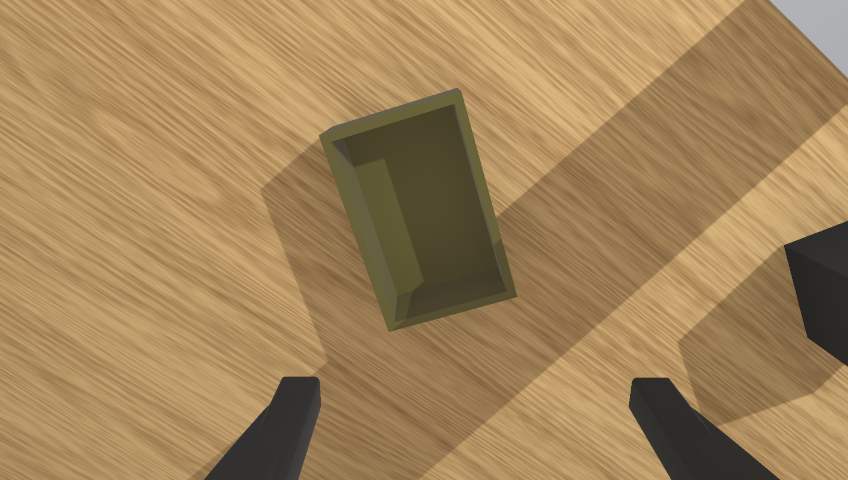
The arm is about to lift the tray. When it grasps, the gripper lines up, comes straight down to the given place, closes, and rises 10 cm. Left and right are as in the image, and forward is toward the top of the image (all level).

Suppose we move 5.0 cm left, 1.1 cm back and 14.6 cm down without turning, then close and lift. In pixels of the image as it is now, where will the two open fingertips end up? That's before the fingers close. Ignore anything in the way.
(272, 234) and (410, 234)

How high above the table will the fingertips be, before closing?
2.0 cm

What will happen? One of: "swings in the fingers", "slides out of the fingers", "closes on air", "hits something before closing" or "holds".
holds
